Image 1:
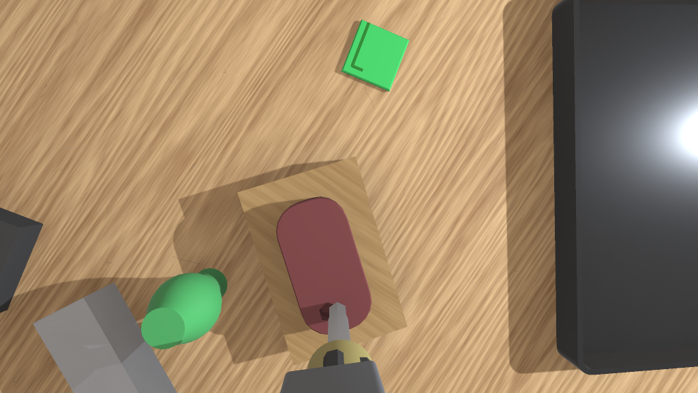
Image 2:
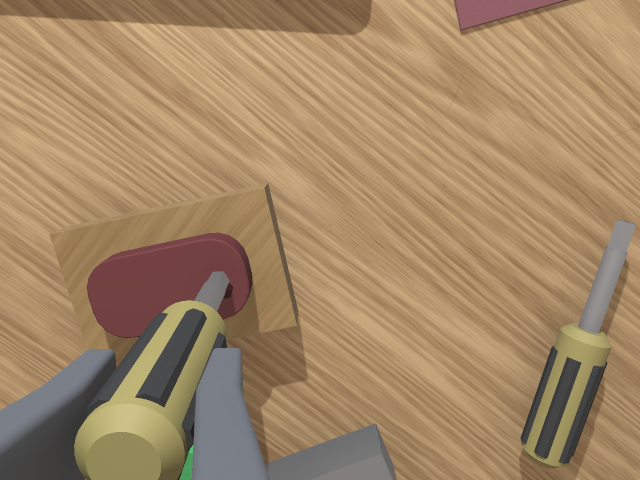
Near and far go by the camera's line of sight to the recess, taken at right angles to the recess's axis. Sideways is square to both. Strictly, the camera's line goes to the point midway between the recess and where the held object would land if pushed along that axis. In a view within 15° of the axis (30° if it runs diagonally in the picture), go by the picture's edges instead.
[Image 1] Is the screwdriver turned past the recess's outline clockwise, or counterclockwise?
clockwise

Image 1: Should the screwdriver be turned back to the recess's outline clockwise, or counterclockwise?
counterclockwise

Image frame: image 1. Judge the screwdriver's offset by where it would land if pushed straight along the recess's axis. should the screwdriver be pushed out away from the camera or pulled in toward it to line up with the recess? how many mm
pushed out away from the camera, 0.7 mm

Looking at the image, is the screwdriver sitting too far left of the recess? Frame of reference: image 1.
No
